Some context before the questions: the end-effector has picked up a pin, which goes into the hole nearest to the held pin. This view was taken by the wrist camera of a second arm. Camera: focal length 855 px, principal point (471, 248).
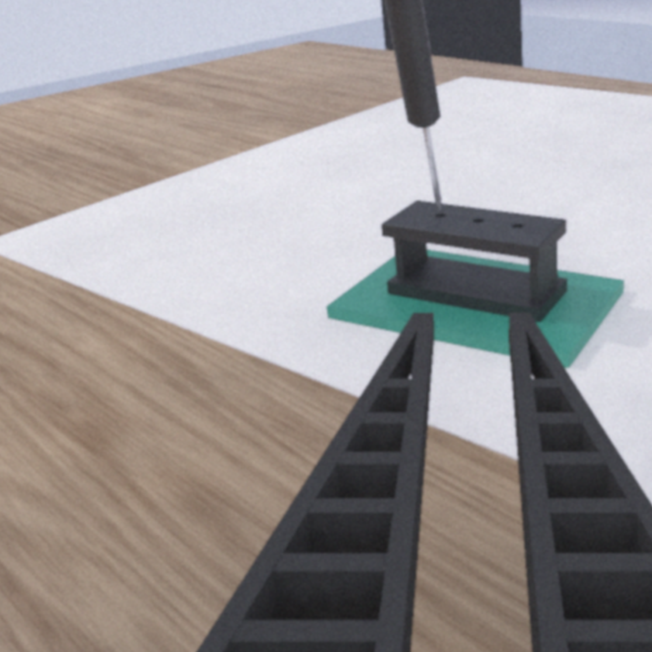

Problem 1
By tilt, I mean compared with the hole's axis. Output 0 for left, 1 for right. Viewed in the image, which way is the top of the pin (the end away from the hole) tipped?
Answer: 0

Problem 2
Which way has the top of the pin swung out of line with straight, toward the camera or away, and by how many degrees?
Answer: Toward the camera, 6°
